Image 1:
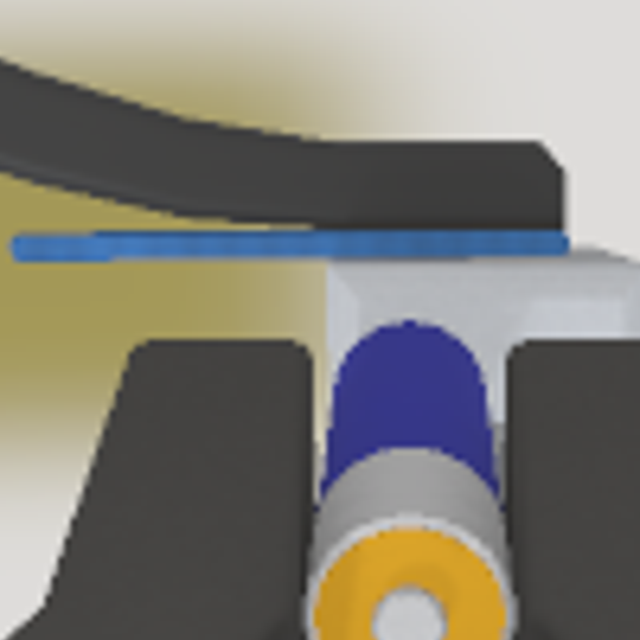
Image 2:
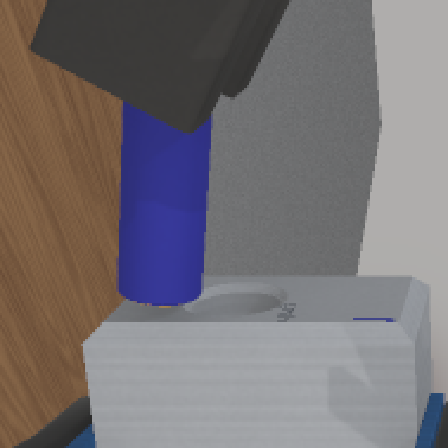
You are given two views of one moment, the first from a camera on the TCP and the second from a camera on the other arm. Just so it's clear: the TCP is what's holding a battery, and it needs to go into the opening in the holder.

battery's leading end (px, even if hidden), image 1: (409, 393)
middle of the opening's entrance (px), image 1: (487, 505)
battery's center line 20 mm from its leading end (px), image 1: (409, 478)
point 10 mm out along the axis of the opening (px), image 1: (496, 528)
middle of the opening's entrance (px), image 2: (235, 299)
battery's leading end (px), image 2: (159, 292)
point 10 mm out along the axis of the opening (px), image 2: (229, 227)
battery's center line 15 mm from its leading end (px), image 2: (164, 180)
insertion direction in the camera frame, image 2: [0.00, 0.94, 0.35]
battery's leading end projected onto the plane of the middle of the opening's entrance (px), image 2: (162, 313)
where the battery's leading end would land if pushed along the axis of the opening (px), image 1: (408, 389)
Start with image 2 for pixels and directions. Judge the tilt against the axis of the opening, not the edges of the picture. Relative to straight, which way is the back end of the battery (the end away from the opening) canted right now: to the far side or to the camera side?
Camera side
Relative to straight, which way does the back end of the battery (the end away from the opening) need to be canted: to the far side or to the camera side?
Far side
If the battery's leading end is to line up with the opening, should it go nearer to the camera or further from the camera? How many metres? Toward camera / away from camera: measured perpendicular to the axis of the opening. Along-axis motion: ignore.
further, 0.003 m
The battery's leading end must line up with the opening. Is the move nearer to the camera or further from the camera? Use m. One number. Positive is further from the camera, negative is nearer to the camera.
+0.003
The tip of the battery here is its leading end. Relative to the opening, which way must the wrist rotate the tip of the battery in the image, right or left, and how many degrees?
Right, 8.1 degrees
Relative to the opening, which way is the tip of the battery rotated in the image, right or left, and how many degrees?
Left, 8.1 degrees
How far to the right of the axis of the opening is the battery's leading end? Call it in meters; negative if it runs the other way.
-0.009
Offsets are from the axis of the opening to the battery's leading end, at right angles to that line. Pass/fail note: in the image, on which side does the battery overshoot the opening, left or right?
Left
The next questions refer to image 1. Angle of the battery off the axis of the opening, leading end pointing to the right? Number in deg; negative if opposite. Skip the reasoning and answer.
+1.1
